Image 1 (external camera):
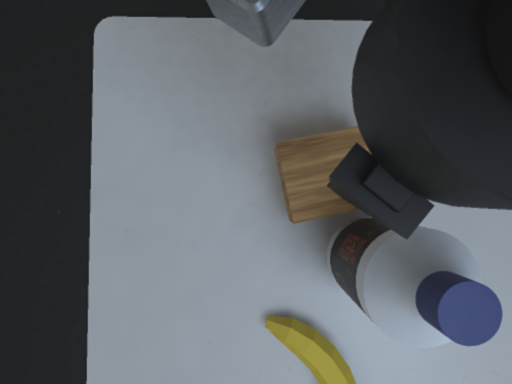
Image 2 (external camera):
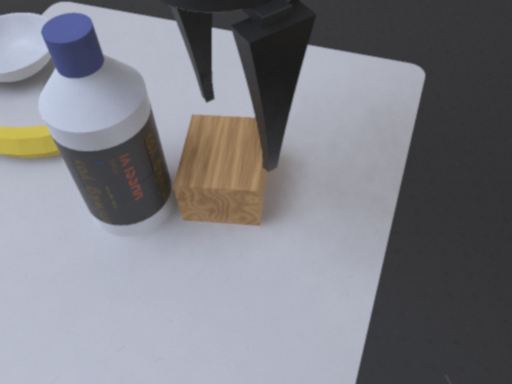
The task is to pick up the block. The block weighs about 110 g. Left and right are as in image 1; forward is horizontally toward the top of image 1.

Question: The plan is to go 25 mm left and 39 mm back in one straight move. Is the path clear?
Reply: Yes
